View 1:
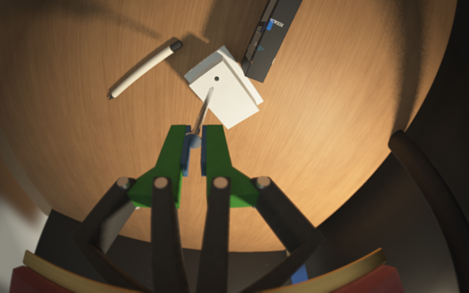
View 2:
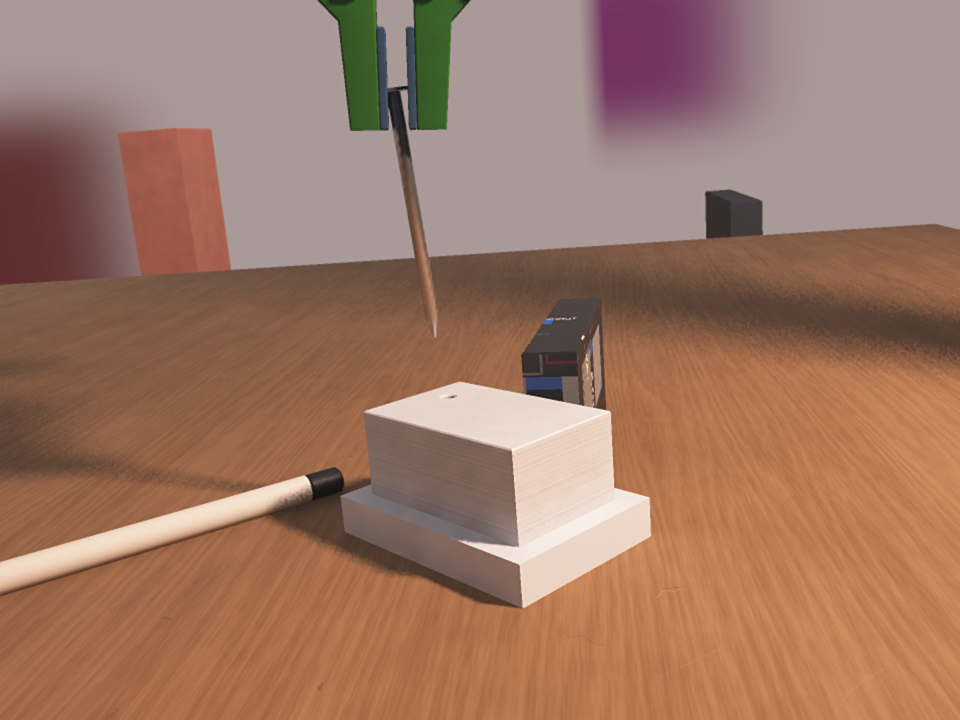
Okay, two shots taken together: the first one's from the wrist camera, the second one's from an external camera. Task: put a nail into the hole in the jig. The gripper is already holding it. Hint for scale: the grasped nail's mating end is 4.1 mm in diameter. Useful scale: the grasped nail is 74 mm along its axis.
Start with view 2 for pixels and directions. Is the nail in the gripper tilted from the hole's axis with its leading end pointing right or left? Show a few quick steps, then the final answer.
Leading end at [435, 337]
50 mm back along its center line: [407, 173]
If it were straight, that would be at [420, 171]
The difference has a component of 13.2 px left
At about 3.4 px/mm, that's 13.2 / 3.4 = 3.9 mm
Its tail end leans asin(3.9 / 50) = 4° that way, so its leading end points right
Answer: Right
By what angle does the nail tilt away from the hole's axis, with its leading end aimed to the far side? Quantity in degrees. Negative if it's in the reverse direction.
0
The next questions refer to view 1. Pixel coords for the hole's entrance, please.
[216, 78]
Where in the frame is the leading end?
[212, 86]
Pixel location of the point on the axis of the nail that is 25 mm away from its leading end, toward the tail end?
[208, 98]
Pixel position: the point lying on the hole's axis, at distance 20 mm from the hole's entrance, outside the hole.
[215, 86]
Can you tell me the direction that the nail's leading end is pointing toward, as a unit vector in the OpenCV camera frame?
[0.03, -0.63, 0.78]
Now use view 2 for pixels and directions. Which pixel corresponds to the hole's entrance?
[448, 396]
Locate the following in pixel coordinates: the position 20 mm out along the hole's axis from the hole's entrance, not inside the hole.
[442, 334]
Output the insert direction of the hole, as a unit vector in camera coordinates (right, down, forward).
[0.08, 0.97, 0.23]
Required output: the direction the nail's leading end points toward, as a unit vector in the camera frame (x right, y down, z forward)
[0.15, 0.96, 0.23]
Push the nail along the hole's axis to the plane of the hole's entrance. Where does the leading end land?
[441, 398]
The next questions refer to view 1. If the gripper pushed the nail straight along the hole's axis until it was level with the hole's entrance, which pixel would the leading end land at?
[213, 79]
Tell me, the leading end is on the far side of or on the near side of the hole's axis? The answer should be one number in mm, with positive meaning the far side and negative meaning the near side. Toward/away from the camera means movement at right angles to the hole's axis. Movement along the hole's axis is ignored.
1.4
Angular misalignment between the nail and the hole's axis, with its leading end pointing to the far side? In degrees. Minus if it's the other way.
0
